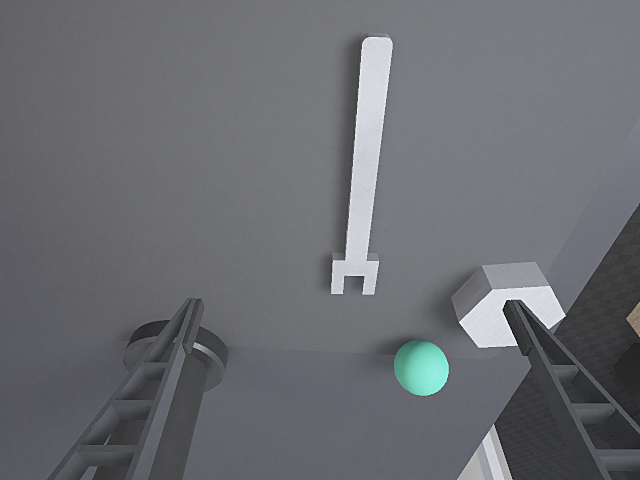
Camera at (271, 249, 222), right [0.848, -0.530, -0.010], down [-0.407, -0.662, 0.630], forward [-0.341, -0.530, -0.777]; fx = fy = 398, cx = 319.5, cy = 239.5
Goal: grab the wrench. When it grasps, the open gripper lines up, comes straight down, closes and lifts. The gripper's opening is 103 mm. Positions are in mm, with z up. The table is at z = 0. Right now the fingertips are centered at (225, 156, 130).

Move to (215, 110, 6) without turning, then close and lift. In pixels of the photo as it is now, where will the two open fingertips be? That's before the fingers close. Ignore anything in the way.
(285, 207) and (443, 207)

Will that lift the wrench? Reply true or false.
true

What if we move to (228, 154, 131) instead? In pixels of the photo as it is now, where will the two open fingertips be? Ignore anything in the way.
(214, 305) and (516, 307)

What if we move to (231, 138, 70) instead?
(267, 226) and (483, 227)
